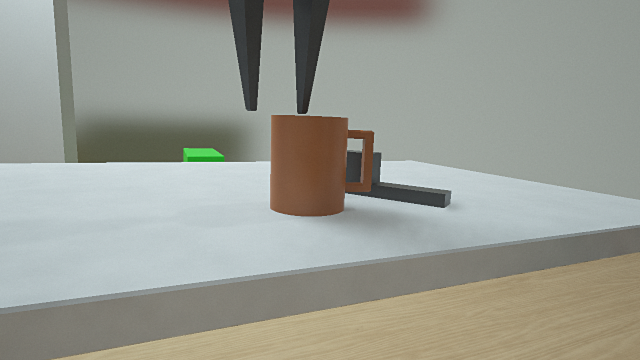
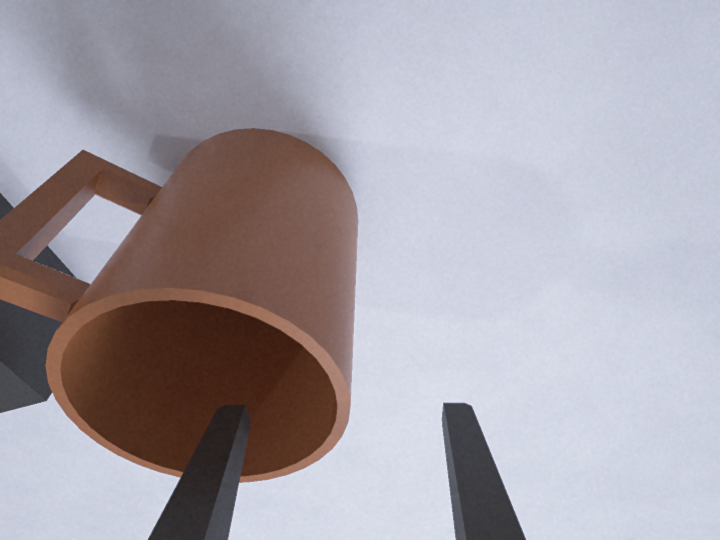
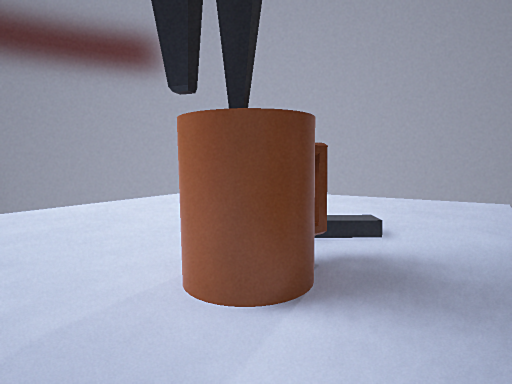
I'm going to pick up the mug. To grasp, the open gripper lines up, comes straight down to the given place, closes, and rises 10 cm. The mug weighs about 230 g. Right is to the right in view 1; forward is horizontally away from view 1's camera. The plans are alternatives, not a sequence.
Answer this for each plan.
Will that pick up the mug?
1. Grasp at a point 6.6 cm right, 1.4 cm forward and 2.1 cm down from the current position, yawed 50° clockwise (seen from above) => Yes
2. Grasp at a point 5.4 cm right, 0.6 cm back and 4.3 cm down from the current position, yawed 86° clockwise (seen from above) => Yes
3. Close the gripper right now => No
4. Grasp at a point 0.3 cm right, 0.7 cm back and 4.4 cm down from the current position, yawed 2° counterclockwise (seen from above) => Yes
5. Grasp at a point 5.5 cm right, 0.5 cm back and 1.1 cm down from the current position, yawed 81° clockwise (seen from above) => Yes
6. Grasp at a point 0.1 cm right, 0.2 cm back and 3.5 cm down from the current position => Yes
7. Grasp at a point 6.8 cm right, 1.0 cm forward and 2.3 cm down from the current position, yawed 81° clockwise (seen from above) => Yes
